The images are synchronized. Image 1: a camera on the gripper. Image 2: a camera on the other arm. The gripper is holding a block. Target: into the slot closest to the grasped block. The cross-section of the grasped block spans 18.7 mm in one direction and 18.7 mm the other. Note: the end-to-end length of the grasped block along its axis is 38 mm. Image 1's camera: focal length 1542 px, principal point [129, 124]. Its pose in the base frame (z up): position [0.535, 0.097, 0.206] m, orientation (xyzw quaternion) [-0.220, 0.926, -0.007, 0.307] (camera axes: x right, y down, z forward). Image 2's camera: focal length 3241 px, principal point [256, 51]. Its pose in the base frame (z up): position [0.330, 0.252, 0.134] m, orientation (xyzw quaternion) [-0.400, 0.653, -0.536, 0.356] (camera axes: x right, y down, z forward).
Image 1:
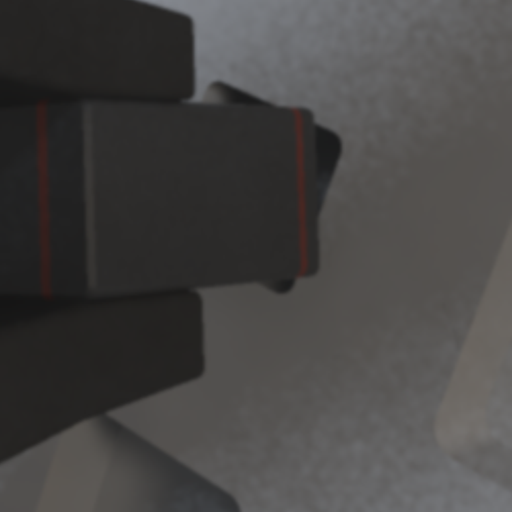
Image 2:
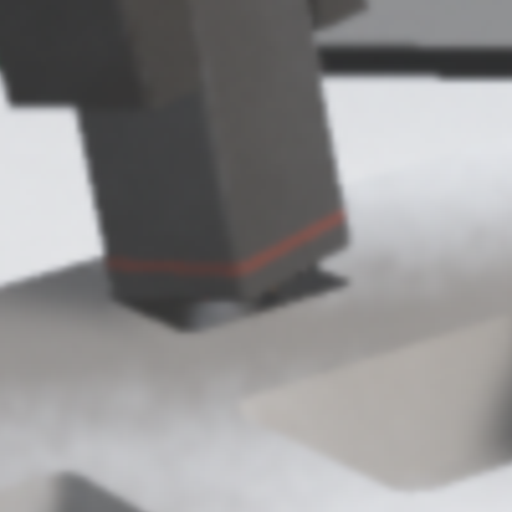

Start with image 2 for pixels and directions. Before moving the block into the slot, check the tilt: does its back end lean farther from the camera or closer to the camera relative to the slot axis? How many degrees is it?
Farther, 1°

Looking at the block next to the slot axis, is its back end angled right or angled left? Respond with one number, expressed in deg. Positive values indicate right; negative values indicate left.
-2

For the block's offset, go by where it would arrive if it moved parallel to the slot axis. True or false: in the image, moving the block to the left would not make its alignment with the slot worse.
True

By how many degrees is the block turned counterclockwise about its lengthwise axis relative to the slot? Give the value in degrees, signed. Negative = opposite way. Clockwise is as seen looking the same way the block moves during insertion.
+24

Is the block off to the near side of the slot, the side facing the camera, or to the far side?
near

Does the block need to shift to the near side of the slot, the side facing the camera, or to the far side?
far

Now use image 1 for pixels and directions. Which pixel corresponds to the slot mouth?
[248, 185]

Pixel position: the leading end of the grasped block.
[249, 193]

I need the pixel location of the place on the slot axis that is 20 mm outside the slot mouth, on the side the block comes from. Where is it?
[144, 185]

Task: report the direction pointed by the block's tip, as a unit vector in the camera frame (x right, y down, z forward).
[0.63, 0.02, 0.77]

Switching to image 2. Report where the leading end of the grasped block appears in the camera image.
[232, 271]

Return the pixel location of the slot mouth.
[228, 289]

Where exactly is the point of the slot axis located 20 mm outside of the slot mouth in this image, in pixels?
[199, 102]

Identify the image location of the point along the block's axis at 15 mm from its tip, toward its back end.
[205, 130]

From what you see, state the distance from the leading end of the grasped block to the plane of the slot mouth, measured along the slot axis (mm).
2.5 mm

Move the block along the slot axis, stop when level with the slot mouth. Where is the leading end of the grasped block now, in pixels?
[235, 293]

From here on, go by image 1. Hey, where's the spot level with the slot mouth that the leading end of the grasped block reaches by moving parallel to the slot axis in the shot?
[261, 193]
